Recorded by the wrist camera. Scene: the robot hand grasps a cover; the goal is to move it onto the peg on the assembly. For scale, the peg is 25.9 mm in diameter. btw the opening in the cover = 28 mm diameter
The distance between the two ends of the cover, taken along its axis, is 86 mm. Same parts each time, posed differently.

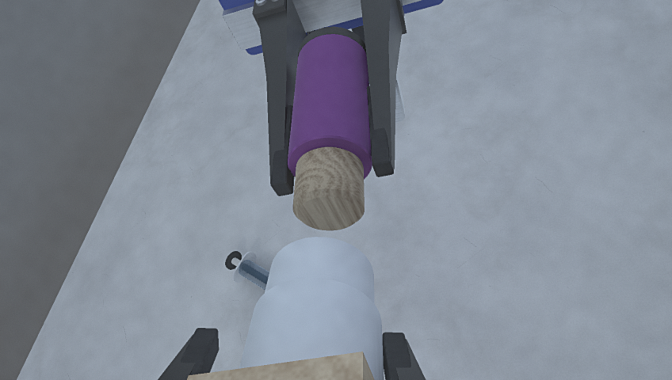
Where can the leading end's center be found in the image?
[322, 275]
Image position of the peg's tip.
[328, 214]
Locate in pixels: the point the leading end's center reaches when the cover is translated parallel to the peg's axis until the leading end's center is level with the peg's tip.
[323, 233]

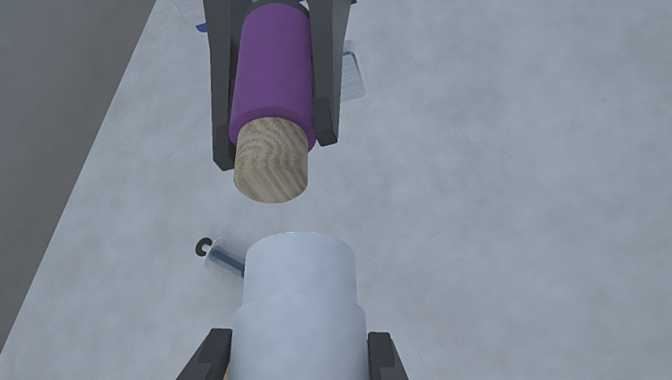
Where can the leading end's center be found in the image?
[300, 258]
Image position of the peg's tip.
[270, 186]
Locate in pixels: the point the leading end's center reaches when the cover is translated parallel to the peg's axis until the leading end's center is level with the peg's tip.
[301, 203]

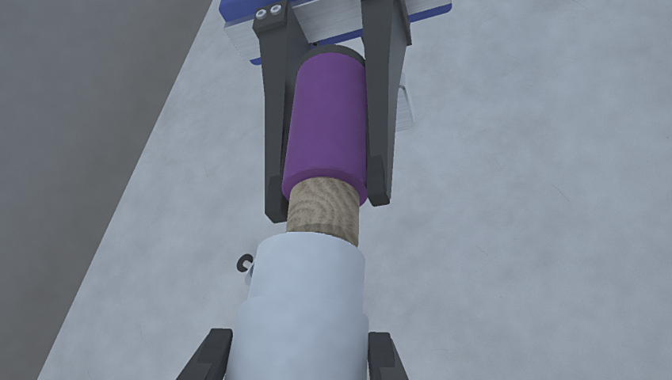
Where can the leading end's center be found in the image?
[311, 257]
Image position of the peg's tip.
[321, 247]
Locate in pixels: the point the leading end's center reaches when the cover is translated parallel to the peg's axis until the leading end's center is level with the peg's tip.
[312, 244]

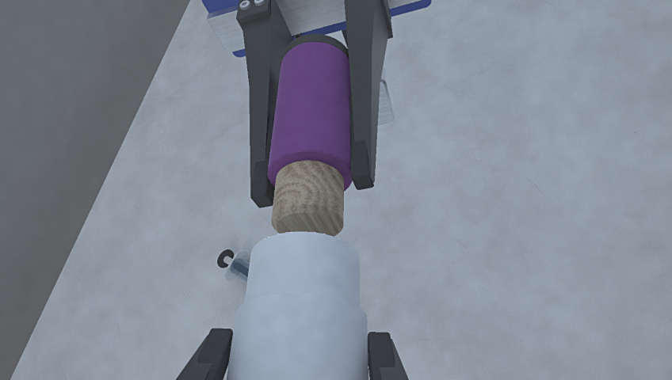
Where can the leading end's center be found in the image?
[305, 258]
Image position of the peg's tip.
[307, 228]
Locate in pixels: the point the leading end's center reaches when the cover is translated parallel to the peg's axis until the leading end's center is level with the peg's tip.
[307, 228]

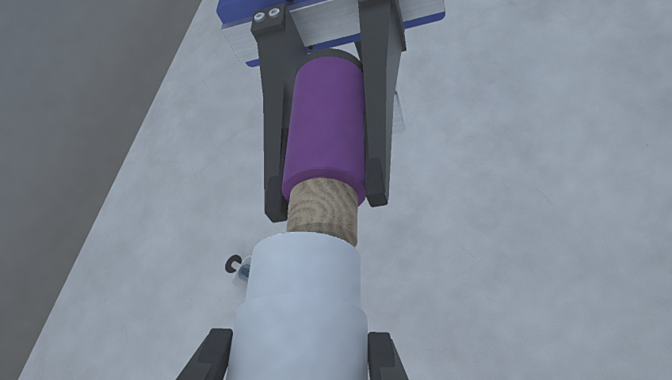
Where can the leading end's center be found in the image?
[306, 257]
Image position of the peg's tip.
[321, 246]
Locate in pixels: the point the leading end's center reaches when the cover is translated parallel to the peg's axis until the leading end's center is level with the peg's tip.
[308, 240]

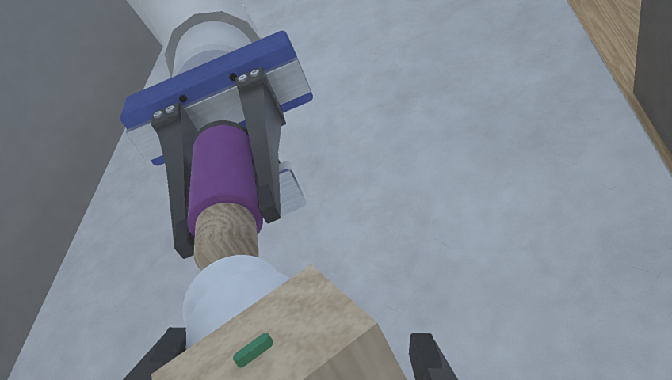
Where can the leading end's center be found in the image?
[235, 303]
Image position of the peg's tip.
[227, 258]
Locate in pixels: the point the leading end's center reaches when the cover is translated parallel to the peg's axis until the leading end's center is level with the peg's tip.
[233, 254]

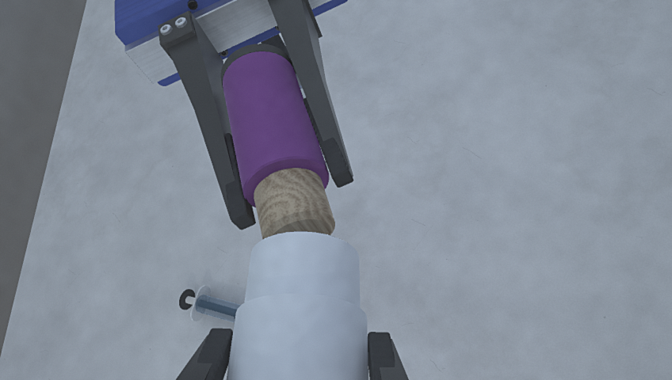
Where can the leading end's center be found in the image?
[305, 258]
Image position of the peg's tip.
[300, 237]
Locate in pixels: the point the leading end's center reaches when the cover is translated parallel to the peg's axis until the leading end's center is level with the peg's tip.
[300, 240]

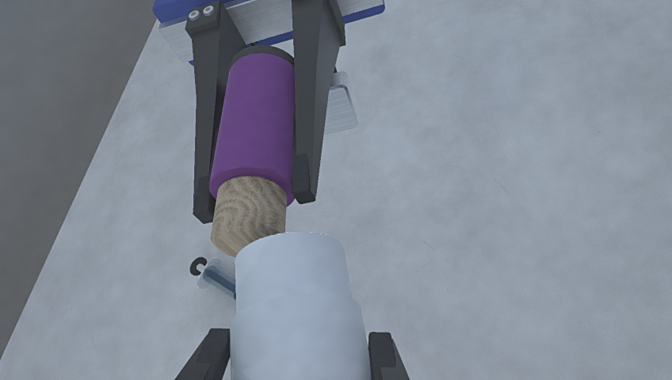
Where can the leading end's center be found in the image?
[290, 257]
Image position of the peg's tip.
[247, 245]
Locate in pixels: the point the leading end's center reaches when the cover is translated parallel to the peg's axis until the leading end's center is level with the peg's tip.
[291, 241]
